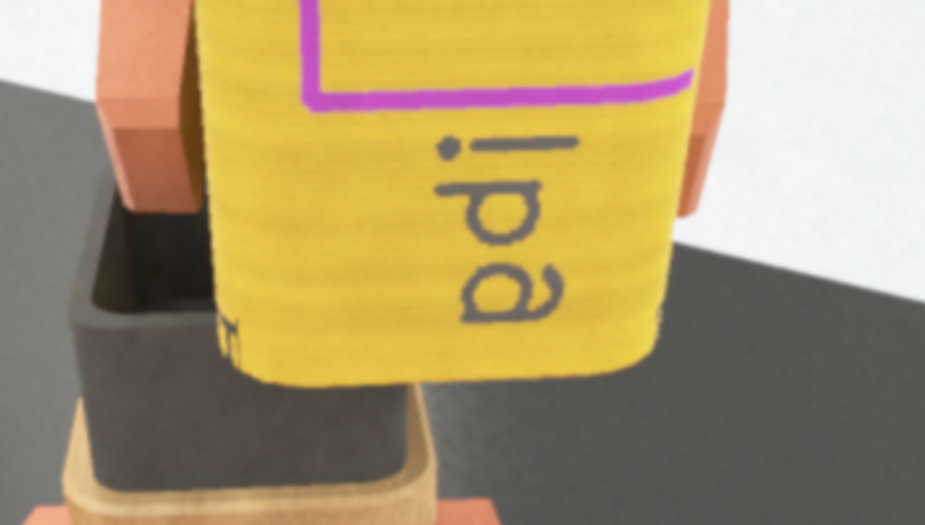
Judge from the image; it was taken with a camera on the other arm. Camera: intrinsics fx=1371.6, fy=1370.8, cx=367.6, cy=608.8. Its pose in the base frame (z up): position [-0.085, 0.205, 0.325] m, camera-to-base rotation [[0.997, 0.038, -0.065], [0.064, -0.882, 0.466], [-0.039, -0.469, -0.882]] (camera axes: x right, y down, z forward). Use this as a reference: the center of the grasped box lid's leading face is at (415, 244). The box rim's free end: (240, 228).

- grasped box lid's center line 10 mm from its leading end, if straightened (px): (416, 114)
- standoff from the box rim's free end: 1.6 mm
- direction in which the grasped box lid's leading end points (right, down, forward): [-0.01, 0.76, 0.65]
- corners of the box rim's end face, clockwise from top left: (105, 158), (376, 150), (413, 317), (62, 330)
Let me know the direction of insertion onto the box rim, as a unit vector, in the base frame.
[0.00, -0.42, -0.91]
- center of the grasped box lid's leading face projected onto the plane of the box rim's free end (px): (415, 263)
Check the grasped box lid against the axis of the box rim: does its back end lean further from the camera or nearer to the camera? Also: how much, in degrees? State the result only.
3° nearer
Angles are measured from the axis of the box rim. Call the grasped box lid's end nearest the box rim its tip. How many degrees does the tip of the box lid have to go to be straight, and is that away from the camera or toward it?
3°, toward the camera
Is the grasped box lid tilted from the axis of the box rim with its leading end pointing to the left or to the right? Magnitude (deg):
1° left
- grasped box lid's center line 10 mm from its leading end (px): (418, 117)
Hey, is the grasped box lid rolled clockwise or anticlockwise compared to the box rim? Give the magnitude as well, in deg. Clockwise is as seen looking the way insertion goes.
1° anticlockwise
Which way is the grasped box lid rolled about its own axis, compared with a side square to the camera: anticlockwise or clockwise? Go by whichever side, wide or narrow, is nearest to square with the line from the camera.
anticlockwise
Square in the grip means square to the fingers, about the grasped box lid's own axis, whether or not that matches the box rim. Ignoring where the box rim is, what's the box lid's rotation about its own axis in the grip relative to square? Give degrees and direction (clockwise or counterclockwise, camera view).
9° counterclockwise
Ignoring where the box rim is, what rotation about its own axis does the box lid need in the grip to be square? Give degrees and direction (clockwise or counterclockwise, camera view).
9° clockwise
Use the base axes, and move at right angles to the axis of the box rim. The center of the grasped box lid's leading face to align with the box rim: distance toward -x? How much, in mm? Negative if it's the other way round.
14.8
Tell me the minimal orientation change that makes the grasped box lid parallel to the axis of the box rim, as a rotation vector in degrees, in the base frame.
[-3, -1, 0]
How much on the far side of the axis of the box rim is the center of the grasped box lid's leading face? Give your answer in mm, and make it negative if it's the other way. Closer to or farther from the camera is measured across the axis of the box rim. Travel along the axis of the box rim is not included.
-8.1
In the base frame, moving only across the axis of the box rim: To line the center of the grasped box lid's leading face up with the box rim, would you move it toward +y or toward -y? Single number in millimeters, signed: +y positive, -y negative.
5.9
